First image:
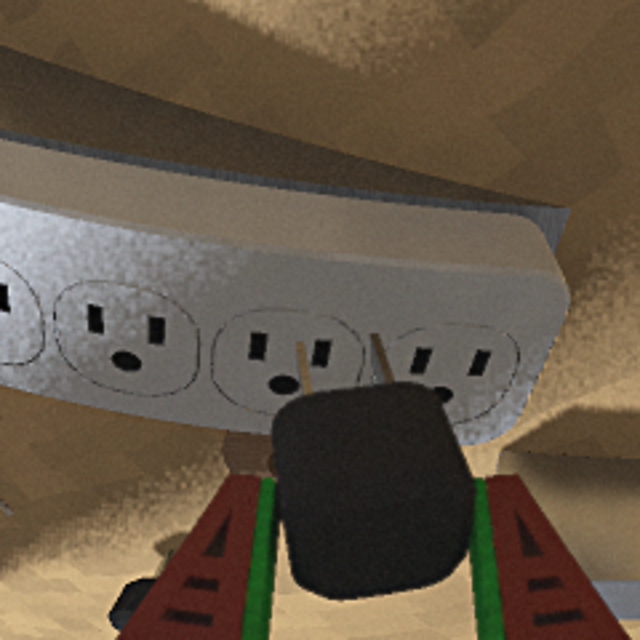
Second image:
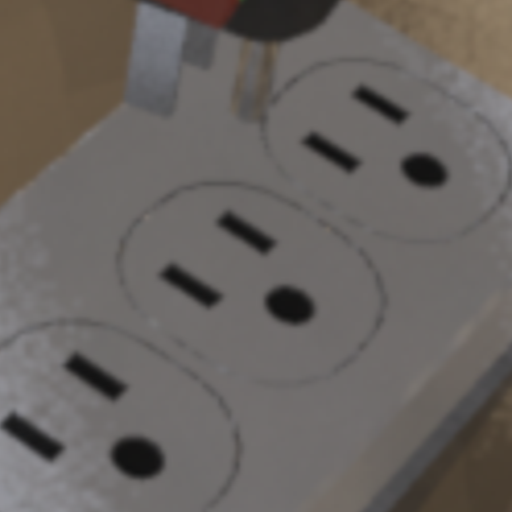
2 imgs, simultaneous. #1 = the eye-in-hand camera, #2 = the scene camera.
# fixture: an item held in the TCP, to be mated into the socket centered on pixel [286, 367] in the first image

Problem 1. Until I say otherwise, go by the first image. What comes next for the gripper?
Swing the item's tail end 7° left and 6° away from the camera, pivoting on its tip. Roll it 11° clockwise, as seen from its tail end. Shift the item 9.7 mm left and 15.0 mm away from the camera. Then push it straight in.
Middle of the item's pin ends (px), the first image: (338, 372)
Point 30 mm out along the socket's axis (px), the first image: (283, 484)
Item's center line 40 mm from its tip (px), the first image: (385, 552)
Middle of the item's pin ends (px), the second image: (205, 99)
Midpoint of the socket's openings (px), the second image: (251, 280)
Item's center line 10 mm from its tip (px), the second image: (217, 33)
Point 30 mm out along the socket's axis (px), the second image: (303, 112)
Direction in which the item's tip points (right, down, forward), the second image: [-0.12, 0.83, 0.55]
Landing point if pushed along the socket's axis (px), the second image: (182, 182)
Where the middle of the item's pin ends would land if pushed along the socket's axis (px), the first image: (336, 315)
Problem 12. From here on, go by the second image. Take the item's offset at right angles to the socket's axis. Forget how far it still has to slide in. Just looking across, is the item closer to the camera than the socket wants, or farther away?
farther away
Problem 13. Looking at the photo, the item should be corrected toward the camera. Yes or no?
Yes
